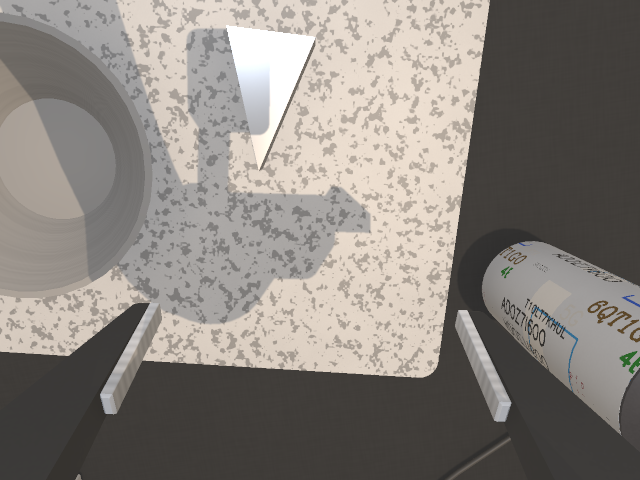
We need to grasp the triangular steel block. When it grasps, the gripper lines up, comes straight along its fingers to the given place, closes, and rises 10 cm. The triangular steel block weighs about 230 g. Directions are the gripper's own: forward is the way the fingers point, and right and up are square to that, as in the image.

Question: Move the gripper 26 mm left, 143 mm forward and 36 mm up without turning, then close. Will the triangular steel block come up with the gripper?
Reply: No.

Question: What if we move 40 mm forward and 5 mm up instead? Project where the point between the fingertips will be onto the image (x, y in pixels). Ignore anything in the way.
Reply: (312, 219)

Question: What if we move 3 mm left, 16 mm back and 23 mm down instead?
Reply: (290, 444)

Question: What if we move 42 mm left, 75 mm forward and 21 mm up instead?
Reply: (192, 131)
